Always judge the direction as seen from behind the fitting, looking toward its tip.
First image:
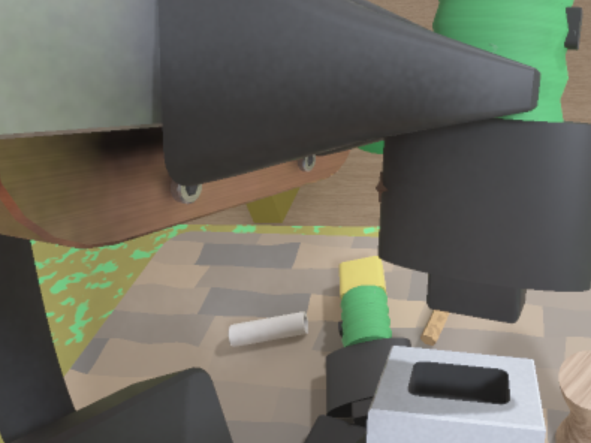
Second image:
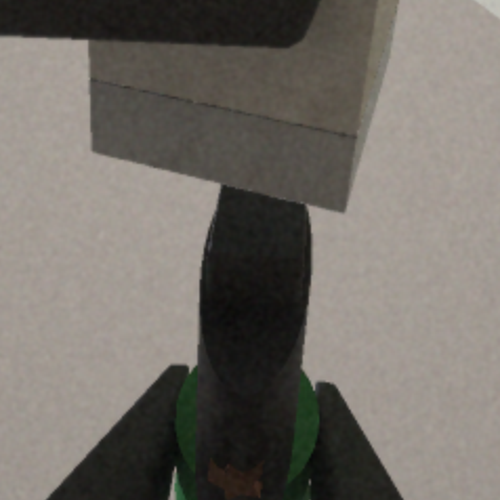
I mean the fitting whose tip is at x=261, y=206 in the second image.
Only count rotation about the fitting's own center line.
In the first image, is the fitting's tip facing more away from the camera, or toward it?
away
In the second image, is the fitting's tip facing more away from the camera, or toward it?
toward
